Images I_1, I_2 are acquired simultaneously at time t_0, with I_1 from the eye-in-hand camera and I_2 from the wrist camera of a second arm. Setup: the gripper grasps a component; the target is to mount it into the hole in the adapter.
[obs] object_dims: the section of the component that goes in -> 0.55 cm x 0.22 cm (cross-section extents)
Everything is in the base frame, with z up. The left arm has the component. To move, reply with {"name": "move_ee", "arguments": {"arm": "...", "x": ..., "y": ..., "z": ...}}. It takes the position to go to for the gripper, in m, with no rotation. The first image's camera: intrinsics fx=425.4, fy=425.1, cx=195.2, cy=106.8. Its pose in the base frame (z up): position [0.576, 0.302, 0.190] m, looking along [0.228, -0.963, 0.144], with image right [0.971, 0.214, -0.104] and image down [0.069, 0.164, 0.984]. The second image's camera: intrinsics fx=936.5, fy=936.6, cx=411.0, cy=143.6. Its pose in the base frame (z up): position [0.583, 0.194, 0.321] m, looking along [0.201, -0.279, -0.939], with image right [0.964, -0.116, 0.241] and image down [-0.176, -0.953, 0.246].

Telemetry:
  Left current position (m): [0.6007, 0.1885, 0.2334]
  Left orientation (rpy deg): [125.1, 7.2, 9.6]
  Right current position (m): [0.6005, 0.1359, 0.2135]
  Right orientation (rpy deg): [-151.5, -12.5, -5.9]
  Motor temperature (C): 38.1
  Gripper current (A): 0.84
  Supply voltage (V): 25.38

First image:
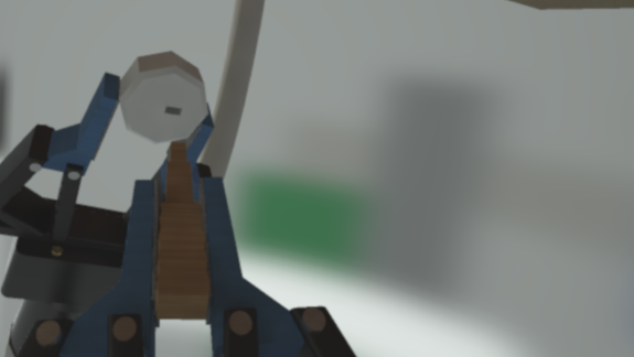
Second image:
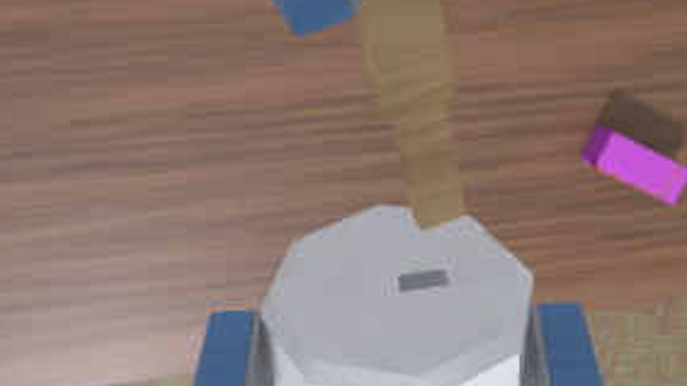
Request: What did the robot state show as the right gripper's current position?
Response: [0.6005, 0.1359, 0.2135]
